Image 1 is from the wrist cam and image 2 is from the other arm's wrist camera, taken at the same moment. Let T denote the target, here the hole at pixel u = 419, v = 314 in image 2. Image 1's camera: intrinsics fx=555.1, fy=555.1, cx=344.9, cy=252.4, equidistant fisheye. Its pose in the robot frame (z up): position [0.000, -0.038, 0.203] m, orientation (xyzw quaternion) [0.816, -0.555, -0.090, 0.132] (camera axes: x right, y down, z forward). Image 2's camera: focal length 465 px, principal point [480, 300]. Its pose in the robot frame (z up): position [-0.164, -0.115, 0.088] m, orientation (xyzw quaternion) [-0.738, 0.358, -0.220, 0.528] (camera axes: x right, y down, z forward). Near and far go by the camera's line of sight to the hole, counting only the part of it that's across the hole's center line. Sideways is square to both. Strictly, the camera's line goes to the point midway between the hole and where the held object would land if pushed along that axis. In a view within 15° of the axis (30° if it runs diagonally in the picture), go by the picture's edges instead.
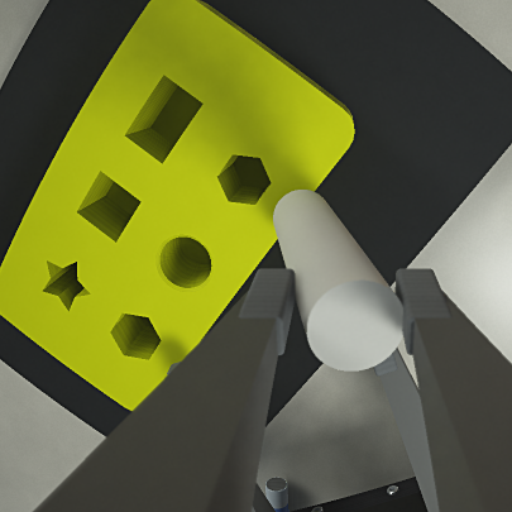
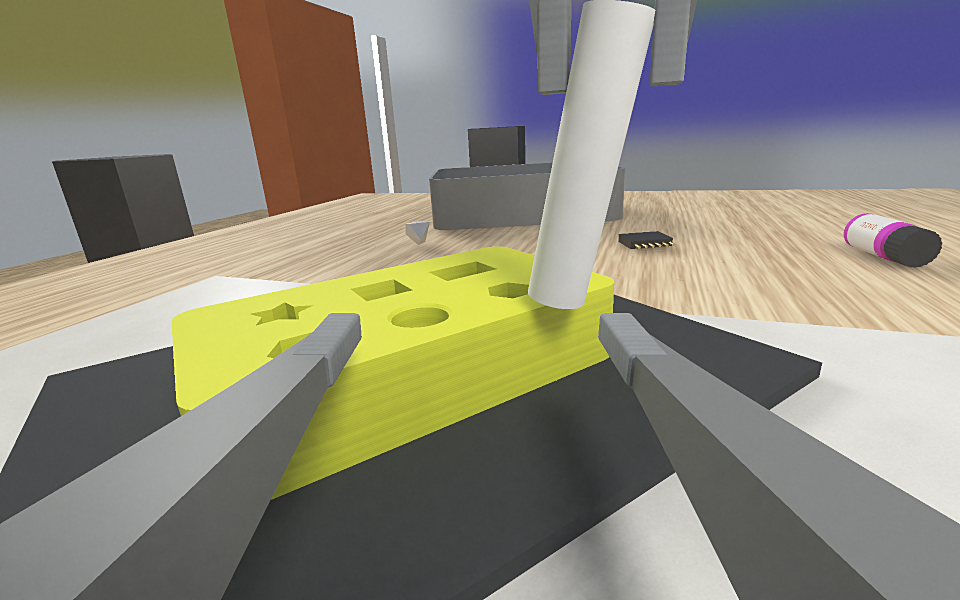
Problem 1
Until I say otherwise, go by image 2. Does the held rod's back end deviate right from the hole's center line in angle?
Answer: Yes
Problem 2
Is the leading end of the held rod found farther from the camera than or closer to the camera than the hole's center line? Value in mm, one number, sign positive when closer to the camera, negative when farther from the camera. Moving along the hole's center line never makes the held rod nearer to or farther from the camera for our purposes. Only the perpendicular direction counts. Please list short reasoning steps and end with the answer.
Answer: Image 2: tip at [555, 296], hole at [419, 314]
Image 1: tip at [302, 217], hole at [184, 263]
Let g be the gap along the axis, d the offset away from image 2's camera, and s the offset to the right in image 2
s ≈ 43.0 mm
In image 2 it looks 1.1 mm out along the axis: 0.93 g + 0.36 d - 0.06 s = 1.1
In image 1 it looks 19.0 mm across the axis (right is positive): -0.87 d + 0.49 s = 19.0
Solving: g = 3.0 mm, d = 2.4 mm
So: -2.4
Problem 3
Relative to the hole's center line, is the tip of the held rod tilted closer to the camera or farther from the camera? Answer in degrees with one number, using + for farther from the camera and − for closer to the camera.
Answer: 4
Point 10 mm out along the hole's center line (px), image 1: [176, 274]
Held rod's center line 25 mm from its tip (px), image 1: [313, 240]
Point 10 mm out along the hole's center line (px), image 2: [416, 284]
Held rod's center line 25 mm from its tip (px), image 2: [572, 219]
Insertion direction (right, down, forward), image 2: [0.05, 0.94, 0.35]
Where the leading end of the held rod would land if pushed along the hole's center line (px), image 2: [555, 305]
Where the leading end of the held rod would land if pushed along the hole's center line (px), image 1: [302, 215]
